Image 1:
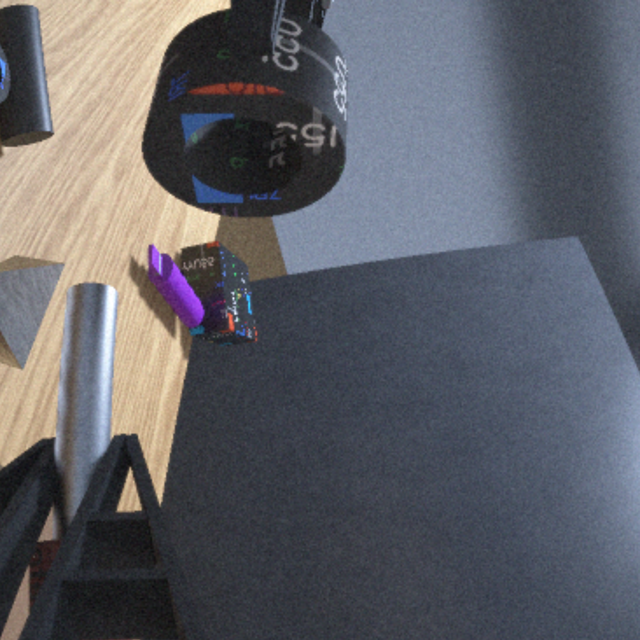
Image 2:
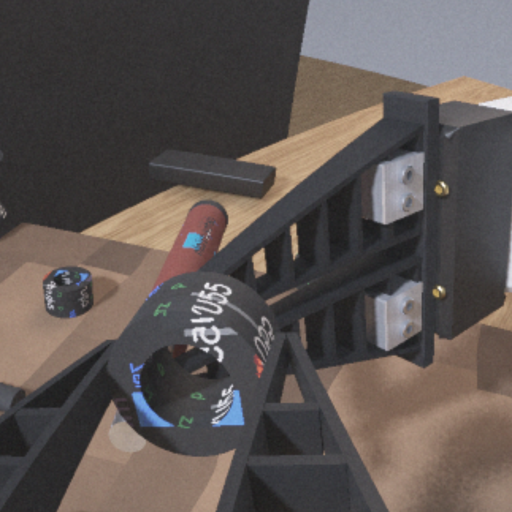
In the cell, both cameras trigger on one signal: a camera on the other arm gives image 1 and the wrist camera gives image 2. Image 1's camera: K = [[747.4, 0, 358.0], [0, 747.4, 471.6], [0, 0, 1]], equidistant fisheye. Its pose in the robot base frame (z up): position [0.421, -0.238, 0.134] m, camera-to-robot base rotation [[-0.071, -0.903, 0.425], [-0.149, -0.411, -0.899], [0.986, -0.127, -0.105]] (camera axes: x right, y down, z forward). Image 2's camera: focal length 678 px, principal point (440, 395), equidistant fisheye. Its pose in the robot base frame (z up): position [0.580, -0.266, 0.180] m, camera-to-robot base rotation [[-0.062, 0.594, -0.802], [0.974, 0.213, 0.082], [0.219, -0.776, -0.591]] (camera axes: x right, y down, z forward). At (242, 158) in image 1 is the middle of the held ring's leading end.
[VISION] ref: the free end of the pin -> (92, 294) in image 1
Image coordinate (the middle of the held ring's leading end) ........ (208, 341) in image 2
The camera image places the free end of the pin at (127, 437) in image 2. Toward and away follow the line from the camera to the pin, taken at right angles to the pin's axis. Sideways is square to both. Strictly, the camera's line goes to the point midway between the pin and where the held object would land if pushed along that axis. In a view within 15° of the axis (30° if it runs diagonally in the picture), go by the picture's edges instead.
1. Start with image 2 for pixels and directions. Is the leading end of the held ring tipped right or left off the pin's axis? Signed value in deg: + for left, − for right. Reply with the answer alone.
-6
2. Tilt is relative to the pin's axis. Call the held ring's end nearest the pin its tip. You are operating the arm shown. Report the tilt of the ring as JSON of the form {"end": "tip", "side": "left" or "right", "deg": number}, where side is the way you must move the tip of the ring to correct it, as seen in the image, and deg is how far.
{"end": "tip", "side": "left", "deg": 6}
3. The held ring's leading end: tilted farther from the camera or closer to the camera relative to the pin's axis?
Farther
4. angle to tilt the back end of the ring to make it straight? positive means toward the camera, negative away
-2°
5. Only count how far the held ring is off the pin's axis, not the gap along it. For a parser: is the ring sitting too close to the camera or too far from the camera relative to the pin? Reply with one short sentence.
It is too close to the camera.
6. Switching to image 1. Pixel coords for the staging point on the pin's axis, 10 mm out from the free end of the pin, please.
(98, 236)
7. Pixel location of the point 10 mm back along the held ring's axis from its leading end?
(250, 103)
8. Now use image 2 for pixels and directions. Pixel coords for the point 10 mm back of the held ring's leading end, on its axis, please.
(193, 371)
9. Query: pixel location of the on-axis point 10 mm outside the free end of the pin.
(116, 471)
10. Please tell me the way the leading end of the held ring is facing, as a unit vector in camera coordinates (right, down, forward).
[-0.07, -0.53, 0.84]
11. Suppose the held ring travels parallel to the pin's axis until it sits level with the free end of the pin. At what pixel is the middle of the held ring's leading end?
(213, 322)
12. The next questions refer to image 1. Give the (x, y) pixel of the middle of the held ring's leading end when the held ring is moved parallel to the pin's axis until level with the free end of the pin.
(241, 200)
